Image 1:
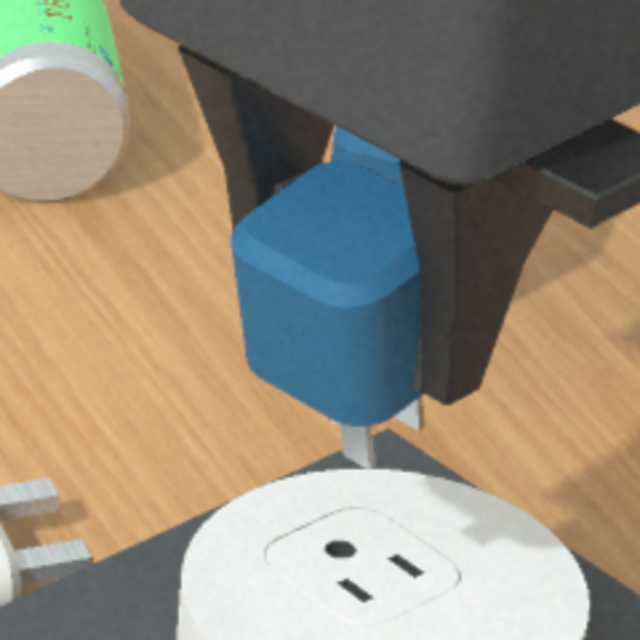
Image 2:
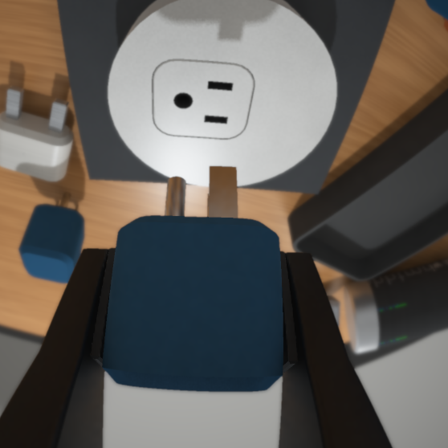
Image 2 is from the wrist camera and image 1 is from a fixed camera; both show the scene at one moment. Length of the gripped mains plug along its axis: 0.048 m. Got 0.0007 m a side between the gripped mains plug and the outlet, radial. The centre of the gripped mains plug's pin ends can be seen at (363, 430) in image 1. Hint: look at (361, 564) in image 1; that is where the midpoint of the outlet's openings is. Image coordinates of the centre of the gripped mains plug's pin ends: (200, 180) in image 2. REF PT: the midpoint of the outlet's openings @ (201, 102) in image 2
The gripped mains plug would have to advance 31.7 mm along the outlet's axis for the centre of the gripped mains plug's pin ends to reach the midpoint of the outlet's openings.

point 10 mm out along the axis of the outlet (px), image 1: (367, 521)
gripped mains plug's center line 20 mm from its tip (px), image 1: (355, 346)
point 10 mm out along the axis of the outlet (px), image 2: (202, 119)
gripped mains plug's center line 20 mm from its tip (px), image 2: (197, 256)
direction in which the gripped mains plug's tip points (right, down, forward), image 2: [0.05, -0.90, 0.44]
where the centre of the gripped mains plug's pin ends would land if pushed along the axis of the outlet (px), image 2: (200, 111)
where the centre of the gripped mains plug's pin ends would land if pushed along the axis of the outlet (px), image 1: (346, 571)

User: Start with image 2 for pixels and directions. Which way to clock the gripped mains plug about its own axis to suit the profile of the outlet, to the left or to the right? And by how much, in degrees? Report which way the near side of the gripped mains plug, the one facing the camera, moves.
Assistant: 3.7° right

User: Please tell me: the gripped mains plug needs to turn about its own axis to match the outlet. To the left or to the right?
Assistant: right

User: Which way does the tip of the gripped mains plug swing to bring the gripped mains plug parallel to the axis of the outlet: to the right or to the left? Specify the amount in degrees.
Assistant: 1.2° left

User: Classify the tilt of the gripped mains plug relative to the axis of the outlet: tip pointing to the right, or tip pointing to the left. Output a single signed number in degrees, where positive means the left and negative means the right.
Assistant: -1.2

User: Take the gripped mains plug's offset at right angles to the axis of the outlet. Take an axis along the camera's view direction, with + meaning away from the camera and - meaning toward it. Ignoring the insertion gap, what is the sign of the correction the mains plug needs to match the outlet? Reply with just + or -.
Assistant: -

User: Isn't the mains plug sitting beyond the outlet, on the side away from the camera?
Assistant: Yes

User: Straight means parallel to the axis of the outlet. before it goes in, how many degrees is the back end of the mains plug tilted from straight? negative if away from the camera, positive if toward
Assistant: -12.9°
